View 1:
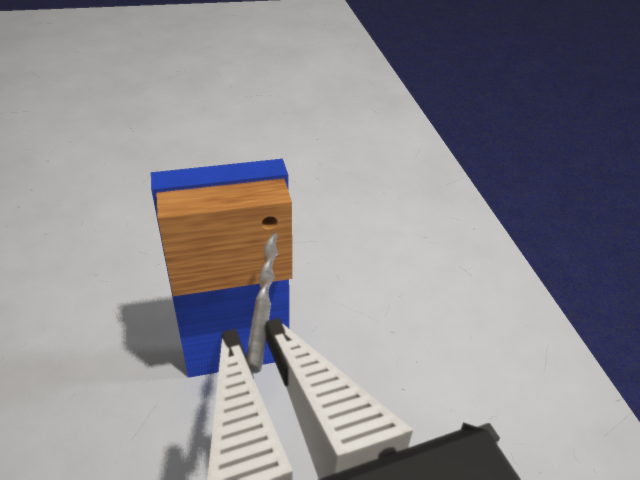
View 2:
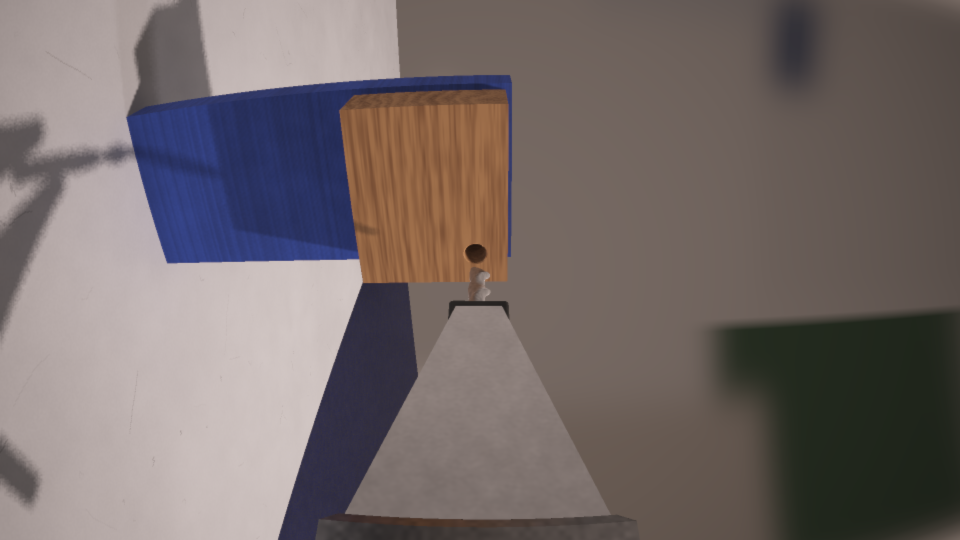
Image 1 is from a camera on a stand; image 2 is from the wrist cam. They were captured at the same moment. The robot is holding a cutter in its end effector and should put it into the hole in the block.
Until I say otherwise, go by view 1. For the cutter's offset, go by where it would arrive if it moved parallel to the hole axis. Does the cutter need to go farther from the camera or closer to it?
Farther from the camera, by 1.4 mm.

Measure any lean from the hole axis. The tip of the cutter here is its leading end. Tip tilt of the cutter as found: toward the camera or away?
As found, the tip is tilted 3° away from the camera.

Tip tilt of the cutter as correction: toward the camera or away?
As correction, the tip should be tilted 3° toward the camera.

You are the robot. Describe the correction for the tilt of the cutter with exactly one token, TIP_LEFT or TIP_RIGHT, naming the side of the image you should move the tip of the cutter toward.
TIP_LEFT
